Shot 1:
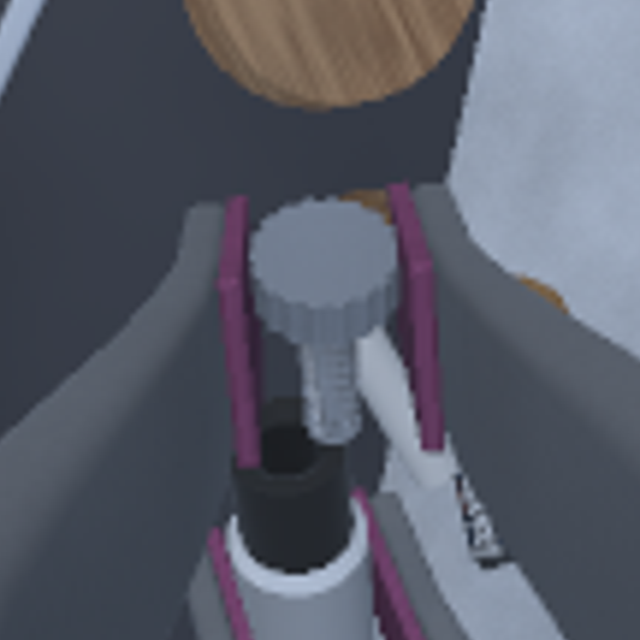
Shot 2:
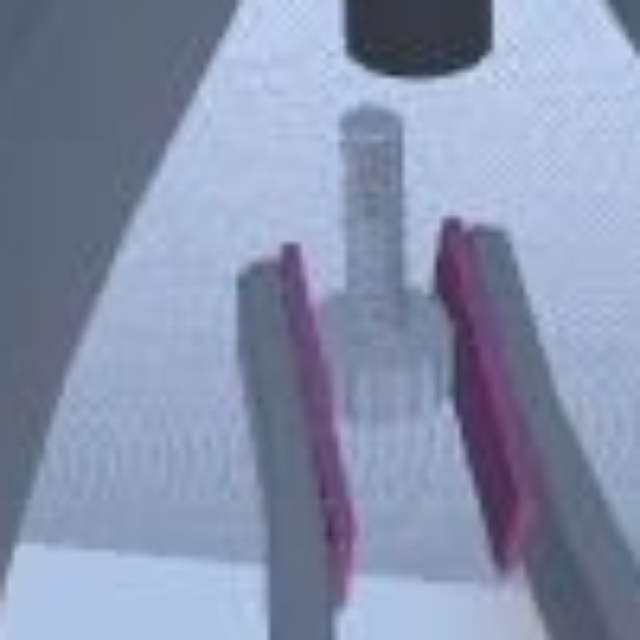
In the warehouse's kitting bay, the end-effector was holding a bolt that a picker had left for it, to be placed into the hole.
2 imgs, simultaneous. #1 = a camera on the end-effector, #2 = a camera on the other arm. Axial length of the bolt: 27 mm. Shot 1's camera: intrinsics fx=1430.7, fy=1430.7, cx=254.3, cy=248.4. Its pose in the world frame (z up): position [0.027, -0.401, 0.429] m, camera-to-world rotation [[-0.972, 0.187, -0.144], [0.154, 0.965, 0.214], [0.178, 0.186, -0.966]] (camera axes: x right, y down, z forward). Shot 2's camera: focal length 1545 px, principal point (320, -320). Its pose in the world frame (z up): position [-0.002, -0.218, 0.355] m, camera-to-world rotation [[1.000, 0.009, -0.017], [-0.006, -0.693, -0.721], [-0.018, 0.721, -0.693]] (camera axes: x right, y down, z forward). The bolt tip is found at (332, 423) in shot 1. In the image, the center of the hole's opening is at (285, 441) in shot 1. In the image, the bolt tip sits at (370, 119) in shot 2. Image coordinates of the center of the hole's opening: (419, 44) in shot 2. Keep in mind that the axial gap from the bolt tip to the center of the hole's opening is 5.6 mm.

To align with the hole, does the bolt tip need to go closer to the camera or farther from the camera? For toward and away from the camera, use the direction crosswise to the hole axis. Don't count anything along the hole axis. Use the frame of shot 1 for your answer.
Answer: Farther
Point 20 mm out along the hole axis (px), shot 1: (269, 320)
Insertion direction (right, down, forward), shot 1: [0.10, 0.71, 0.70]
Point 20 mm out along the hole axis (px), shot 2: (427, 232)
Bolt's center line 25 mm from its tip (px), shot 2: (379, 359)
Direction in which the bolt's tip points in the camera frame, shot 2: [-0.04, -0.98, -0.21]
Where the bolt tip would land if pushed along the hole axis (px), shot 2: (368, 65)
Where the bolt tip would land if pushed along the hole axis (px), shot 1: (335, 455)
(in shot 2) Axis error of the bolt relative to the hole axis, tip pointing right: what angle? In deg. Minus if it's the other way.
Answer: 1
